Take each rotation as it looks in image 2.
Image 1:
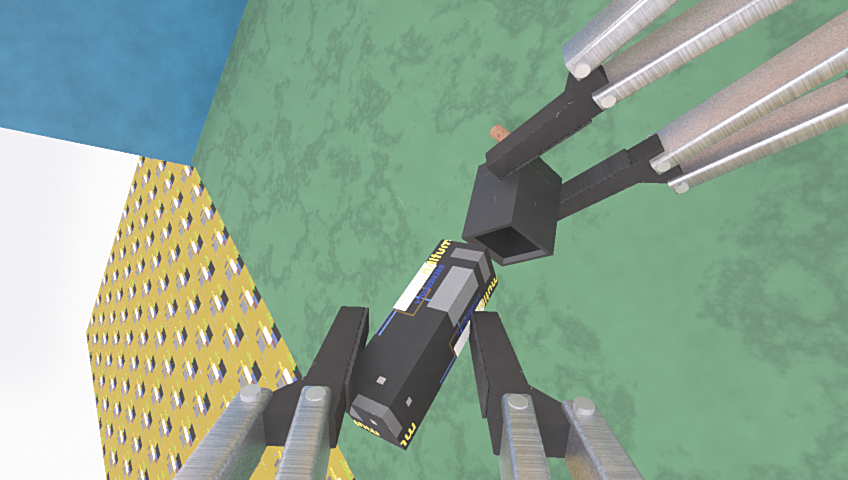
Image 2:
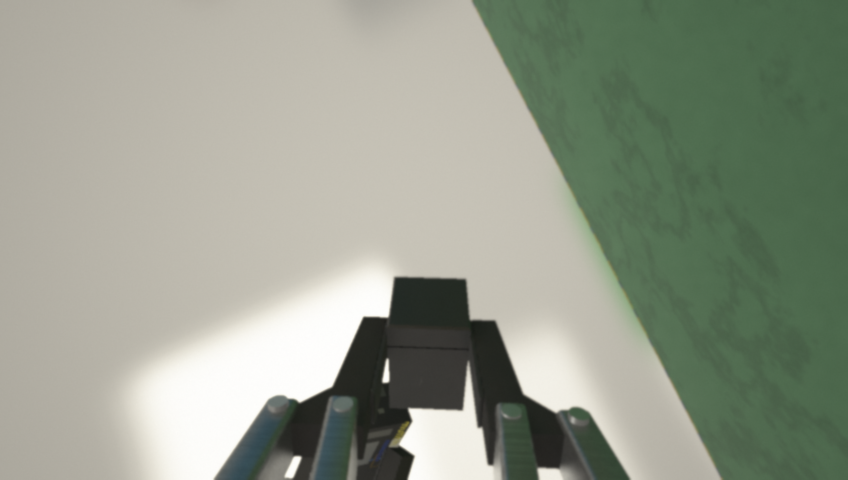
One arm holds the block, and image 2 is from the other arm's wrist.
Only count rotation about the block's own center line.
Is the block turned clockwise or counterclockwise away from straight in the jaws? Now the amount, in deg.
clockwise, 22 deg

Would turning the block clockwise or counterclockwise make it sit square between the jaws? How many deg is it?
counterclockwise, 22 deg
